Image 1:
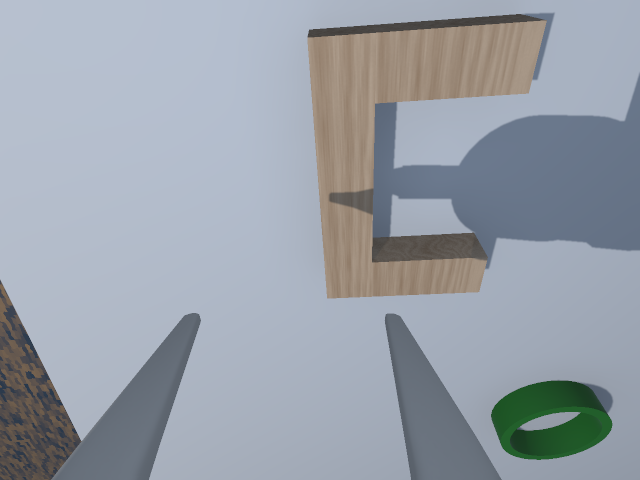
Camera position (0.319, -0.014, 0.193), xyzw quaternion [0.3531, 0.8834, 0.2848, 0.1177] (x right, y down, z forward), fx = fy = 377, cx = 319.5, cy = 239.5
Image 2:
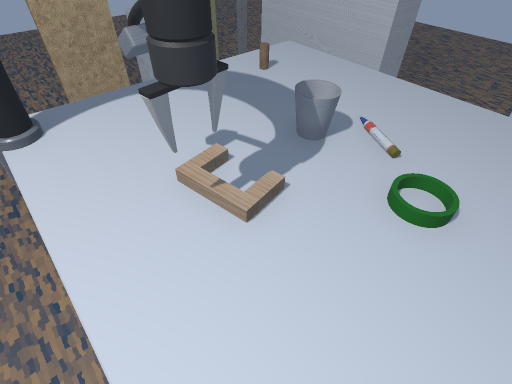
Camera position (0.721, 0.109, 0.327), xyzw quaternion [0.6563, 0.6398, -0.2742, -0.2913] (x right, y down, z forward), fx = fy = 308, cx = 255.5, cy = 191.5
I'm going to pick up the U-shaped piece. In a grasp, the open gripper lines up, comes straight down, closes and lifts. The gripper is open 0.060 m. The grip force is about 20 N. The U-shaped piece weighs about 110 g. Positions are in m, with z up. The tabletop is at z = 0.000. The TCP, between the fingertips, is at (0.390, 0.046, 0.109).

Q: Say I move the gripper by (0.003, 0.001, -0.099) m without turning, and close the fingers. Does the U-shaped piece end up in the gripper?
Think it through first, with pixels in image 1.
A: Open fingertips: (246, 182) and (357, 182)
Their height above the table: 0.010 m
Way in: a finger hits the U-shaped piece at (360, 198).
Answer: No

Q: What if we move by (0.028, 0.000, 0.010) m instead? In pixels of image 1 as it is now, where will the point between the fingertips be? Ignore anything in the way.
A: (231, 380)

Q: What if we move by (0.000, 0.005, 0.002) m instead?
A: (302, 330)

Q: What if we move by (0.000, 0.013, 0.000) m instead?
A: (320, 338)

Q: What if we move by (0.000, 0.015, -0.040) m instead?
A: (324, 265)
